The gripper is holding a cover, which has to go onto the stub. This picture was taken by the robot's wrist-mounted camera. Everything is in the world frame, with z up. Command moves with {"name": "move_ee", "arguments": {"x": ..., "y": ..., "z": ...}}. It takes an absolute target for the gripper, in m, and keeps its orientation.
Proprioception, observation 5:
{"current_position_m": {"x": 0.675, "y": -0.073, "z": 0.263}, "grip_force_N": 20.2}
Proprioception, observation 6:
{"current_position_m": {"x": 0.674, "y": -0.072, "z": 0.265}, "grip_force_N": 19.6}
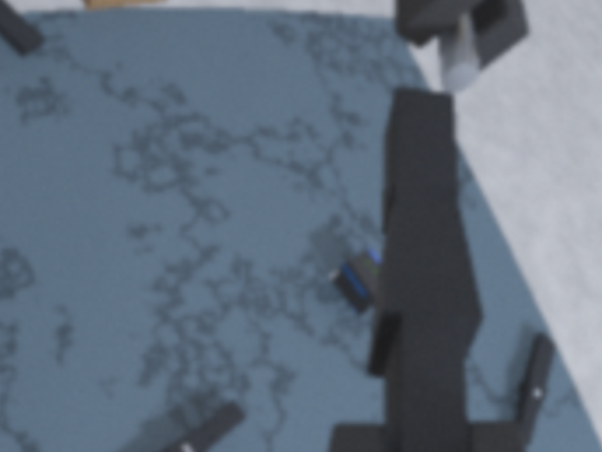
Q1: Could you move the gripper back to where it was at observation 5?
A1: {"name": "move_ee", "arguments": {"x": 0.675, "y": -0.073, "z": 0.263}}

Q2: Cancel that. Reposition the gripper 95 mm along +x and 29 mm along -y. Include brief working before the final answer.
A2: Now at {"x": 0.674, "y": -0.072, "z": 0.265}
Move by {"x": 0.095, "y": -0.029, "z": 0.000}
x: 0.674 + 0.095 = 0.769
y: -0.072 - 0.029 = -0.101
z: 0.265 + 0.000 = 0.265
Answer: {"name": "move_ee", "arguments": {"x": 0.769, "y": -0.101, "z": 0.265}}
